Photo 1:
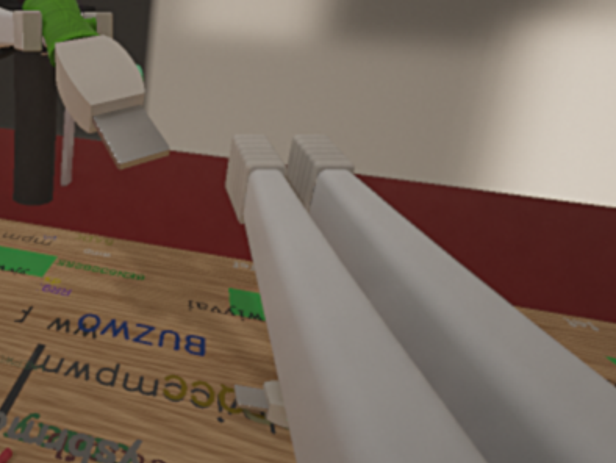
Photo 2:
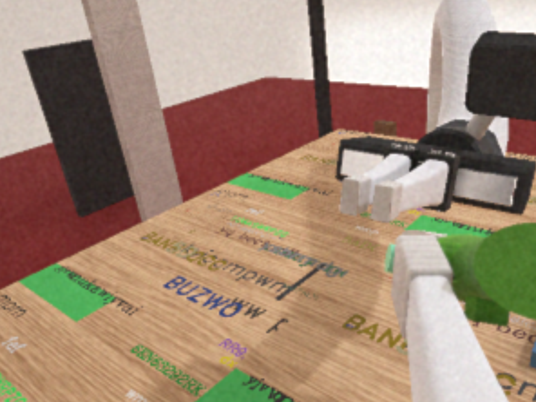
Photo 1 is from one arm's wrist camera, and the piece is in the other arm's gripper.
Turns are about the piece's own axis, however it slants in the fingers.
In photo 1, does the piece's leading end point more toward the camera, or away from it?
Toward
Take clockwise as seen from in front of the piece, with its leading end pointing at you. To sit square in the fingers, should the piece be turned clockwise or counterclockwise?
Clockwise
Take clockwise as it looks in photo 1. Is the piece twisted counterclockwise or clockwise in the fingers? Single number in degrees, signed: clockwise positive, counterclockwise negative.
-9
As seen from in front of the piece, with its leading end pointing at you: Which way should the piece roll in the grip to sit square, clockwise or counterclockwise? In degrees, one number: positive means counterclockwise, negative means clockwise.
-9
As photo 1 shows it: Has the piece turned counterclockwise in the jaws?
Yes
